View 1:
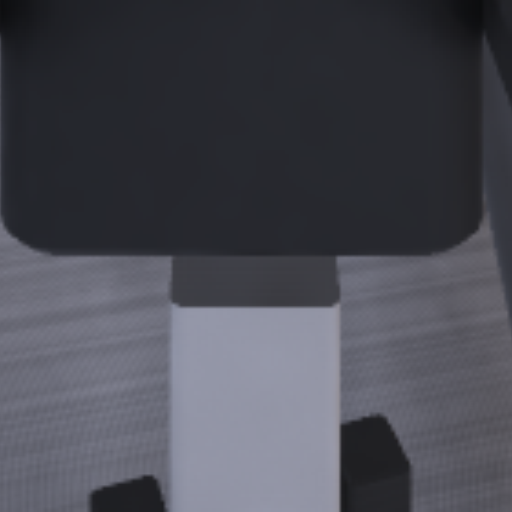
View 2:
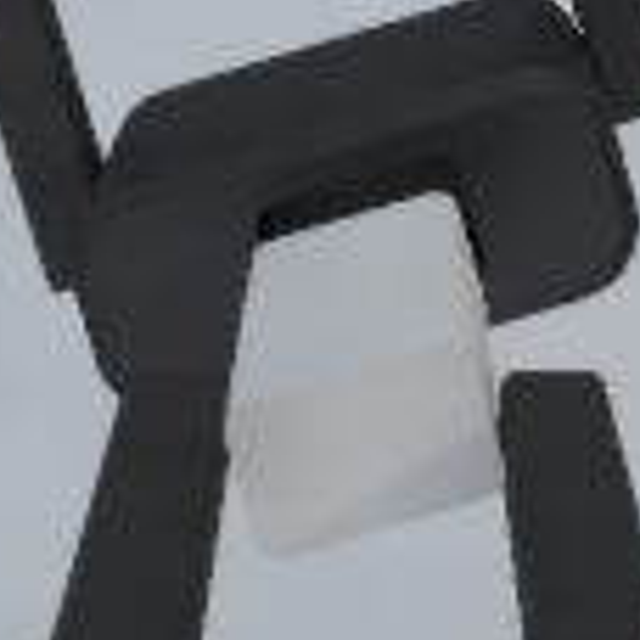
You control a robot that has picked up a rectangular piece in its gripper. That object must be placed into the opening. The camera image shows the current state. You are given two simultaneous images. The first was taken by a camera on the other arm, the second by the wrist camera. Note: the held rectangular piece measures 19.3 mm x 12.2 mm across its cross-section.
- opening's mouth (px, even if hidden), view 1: [255, 198]
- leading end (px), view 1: [254, 269]
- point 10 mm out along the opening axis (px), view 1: [255, 285]
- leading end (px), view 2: [368, 280]
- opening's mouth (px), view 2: [370, 244]
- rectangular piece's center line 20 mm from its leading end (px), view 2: [366, 383]
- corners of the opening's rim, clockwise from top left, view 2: [248, 210], [452, 148], [491, 279], [287, 340]
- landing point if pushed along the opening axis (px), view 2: [369, 245]
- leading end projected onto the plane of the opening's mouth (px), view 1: [254, 198]
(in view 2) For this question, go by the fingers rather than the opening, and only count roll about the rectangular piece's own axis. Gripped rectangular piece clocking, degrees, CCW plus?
+17.1°
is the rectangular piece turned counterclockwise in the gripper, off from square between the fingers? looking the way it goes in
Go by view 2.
yes
